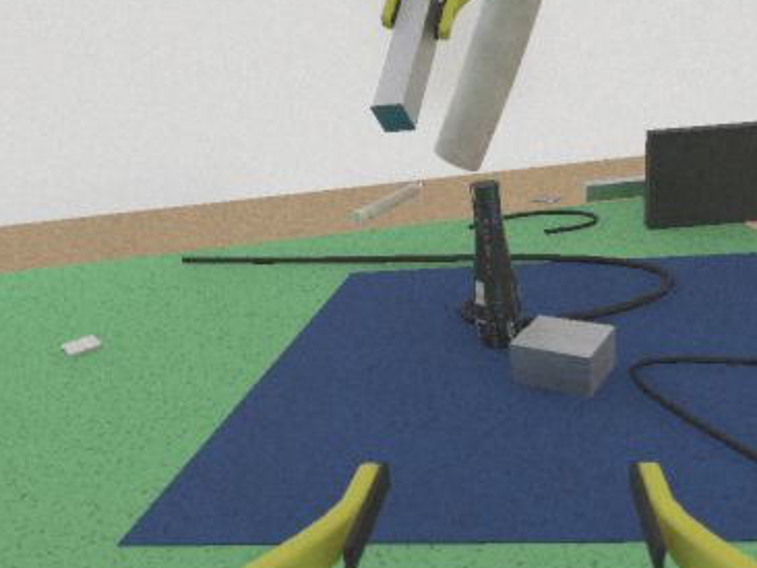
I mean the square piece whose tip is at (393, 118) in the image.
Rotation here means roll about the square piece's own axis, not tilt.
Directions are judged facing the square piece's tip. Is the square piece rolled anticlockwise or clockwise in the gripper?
Anticlockwise
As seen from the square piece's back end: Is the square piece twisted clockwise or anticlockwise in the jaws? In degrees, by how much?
21° clockwise
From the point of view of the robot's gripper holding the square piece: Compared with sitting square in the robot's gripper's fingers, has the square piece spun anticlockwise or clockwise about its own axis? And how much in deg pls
21° clockwise
